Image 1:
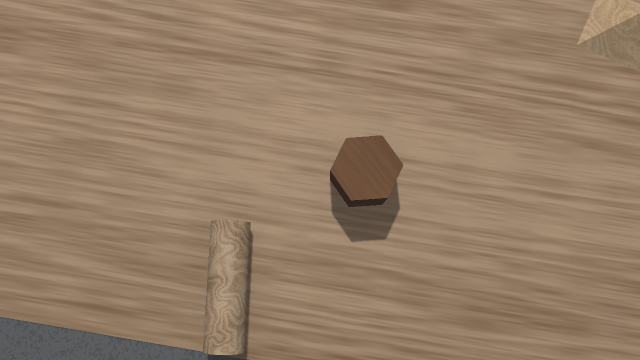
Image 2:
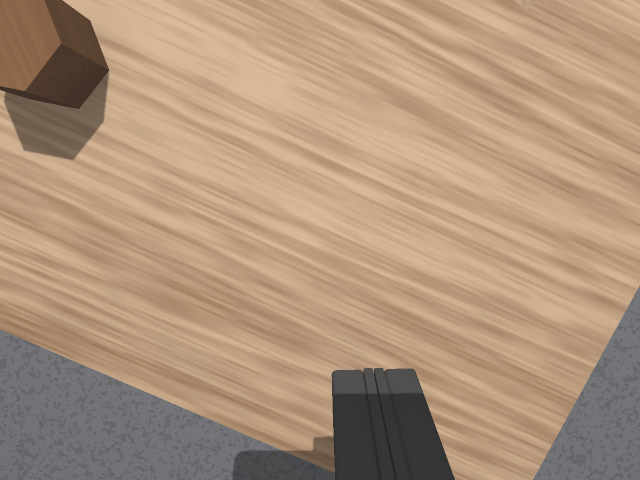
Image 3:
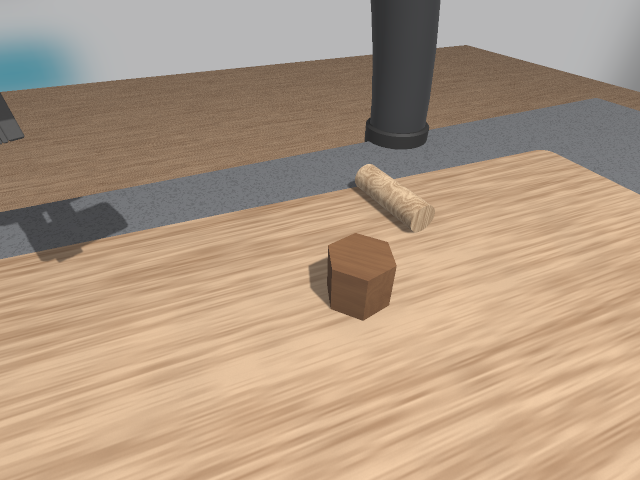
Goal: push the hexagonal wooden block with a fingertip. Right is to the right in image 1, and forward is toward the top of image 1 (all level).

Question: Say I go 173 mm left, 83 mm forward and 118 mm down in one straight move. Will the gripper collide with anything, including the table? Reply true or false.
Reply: true
